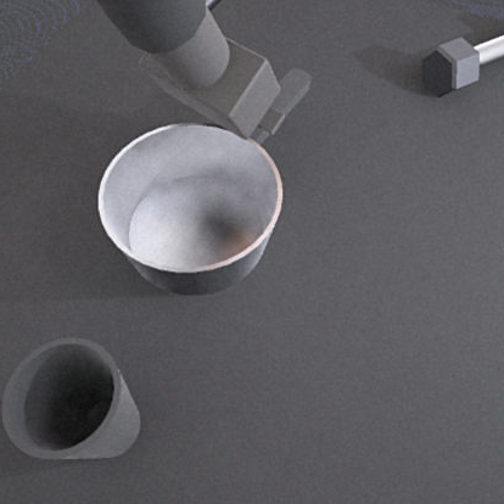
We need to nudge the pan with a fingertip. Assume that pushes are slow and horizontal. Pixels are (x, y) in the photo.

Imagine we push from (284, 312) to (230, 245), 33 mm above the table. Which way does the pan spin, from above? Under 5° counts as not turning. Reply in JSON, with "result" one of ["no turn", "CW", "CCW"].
{"result": "no turn"}
